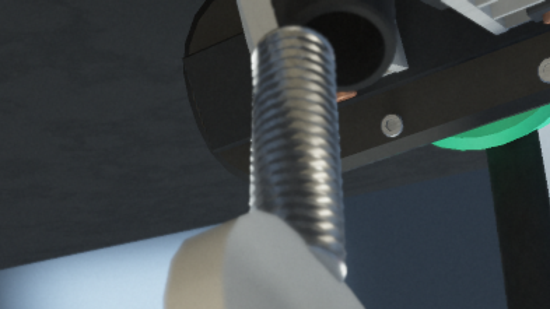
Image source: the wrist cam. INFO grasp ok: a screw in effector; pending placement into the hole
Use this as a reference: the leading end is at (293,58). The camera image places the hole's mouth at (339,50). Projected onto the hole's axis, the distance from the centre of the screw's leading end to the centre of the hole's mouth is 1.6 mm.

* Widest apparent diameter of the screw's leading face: 81 px
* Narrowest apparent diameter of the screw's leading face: 66 px
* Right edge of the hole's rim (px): (385,51)
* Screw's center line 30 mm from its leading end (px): (298,264)
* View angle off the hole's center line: 41 degrees
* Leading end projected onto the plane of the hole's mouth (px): (293,49)
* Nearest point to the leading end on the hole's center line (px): (339,60)

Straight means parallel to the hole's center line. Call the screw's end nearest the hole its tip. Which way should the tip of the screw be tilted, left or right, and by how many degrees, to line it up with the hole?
Right, 2 degrees

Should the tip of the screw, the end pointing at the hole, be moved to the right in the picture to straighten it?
Yes

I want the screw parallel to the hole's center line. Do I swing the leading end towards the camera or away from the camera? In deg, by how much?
Towards, 1 degree

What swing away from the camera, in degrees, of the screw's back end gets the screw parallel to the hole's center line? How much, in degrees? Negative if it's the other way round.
1

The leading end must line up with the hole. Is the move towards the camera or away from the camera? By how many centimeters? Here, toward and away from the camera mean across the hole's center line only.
Away, 0.01 cm

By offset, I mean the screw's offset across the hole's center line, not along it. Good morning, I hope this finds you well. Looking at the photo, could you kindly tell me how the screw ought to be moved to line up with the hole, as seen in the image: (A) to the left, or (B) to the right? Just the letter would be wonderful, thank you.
B

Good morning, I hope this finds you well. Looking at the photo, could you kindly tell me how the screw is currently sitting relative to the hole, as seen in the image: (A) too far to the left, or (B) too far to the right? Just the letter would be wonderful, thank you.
A
